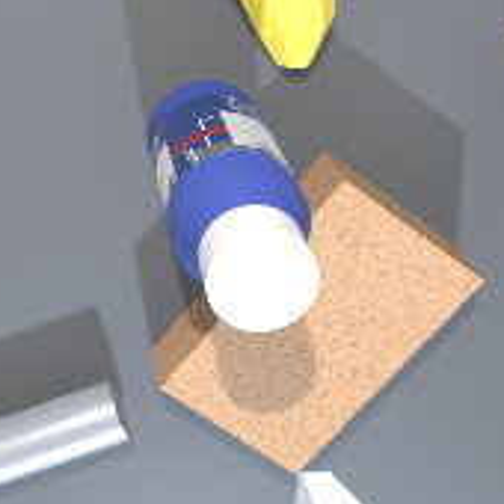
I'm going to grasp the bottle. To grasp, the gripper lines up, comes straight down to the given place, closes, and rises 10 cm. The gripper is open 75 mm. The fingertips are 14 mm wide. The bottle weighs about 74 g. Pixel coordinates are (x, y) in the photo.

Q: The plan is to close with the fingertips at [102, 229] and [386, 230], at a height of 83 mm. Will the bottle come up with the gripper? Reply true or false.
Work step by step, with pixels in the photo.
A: Way in: clear.
The fingers overlap it by 22 mm from their tips.
Width at the pads: 30 mm
Once gripped, the pads press on it about 20° from head-on.
Weight: about 74 g
Center of mass: [226, 191], 4 mm horizontally from the middle of where it's gripped
The pads can hold that.
Answer: true
